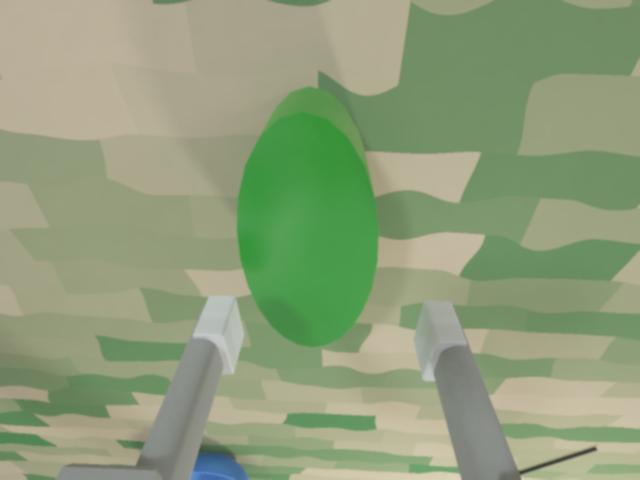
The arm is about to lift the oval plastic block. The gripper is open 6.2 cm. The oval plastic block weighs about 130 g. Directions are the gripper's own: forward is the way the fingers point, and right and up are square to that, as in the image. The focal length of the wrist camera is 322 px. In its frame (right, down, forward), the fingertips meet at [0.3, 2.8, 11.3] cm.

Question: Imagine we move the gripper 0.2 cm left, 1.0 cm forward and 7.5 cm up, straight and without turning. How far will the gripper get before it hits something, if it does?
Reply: All the way

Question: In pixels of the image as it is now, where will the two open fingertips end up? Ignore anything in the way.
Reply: [193, 74] and [455, 75]

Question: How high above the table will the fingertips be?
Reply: 4.1 cm
